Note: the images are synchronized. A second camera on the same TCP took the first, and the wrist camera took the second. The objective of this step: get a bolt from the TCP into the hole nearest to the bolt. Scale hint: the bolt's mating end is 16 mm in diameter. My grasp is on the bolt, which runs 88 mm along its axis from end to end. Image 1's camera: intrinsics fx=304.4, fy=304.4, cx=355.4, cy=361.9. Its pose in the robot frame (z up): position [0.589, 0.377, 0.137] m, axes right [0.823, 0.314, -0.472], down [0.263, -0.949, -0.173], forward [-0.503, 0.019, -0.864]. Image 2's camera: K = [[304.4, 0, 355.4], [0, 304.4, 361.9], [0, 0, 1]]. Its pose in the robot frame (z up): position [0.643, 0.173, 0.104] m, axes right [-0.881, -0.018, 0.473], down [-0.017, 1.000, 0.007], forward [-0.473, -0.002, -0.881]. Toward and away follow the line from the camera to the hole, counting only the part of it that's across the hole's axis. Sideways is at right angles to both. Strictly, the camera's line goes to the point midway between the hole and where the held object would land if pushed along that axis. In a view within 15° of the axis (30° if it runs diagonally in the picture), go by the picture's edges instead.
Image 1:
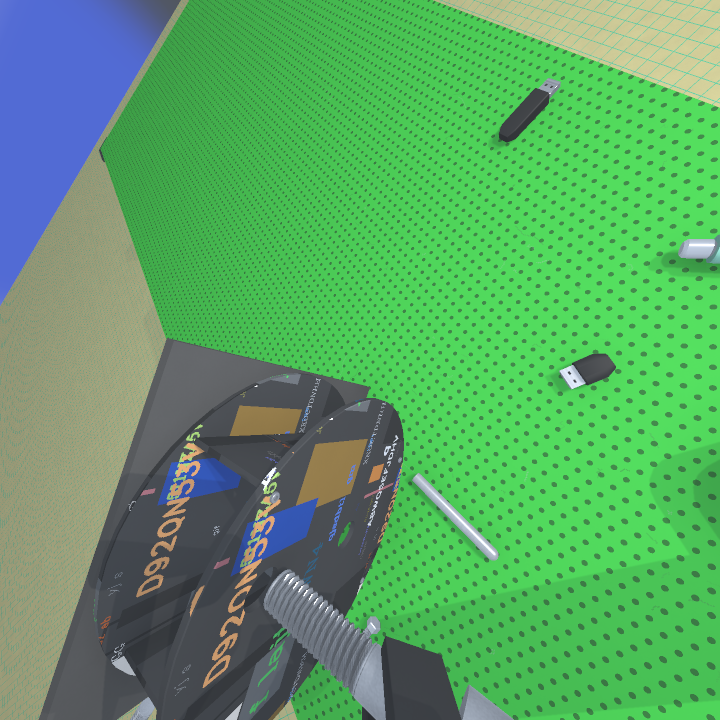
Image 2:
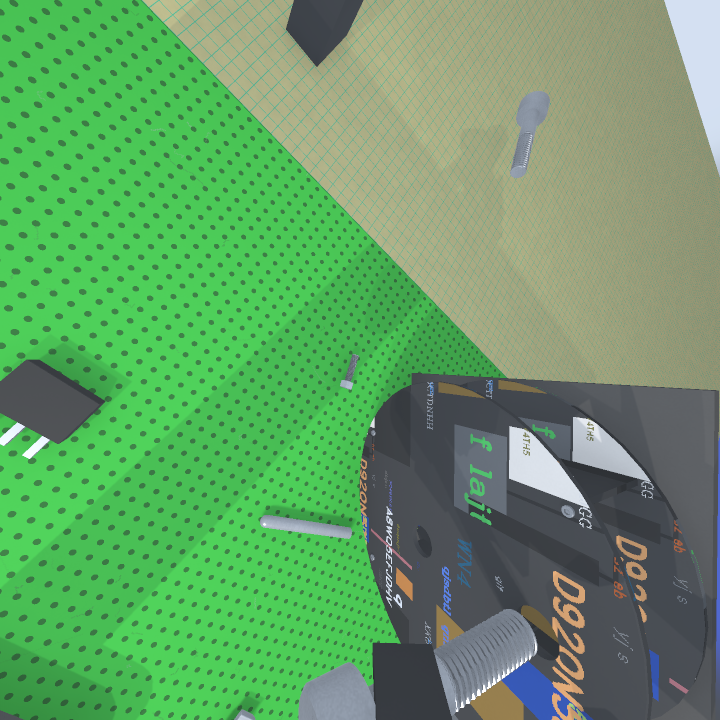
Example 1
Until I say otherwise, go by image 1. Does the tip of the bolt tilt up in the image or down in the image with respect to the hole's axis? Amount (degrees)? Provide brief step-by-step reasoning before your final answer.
Tip at (277, 588)
30 mm back along its center line: (335, 640)
If it were straight, that would be at (335, 639)
The difference has a component of 1.1 px down in the image
At about 3.52 px/mm, that's 1.1 / 3.52 = 0.3 mm
Its tail end leans asin(0.3 / 30) = 1° that way, so its tip points up in the image
Answer: up, 1°
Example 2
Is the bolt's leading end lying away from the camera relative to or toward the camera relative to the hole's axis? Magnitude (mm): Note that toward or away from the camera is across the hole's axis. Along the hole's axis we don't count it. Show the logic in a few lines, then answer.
Image 1: tip at (277, 588), hole at (261, 589)
Image 2: tip at (519, 631), hole at (536, 631)
Let g be the gap along the axis, d the offset away from image 1's camera, and s the offset downward in image 1
s ≈ -3.9 mm
In image 1 it looks 5.1 mm out along the axis: 0.9 g + 0.44 d + 0.01 s = 5.1
In image 2 it looks -2.7 mm across the axis (down is positive): -0.99 d + 0.14 s = -2.7
Solving: g = 4.6 mm, d = 2.2 mm
Answer: away, 2.2 mm
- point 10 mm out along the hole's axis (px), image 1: (278, 605)
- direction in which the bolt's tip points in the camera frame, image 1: [-0.82, -0.26, 0.50]
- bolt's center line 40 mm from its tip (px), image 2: (446, 678)
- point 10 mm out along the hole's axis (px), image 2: (521, 642)
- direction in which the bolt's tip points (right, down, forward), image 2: [0.88, 0.02, 0.47]
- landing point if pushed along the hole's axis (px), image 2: (526, 627)
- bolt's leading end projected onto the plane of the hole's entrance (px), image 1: (270, 581)
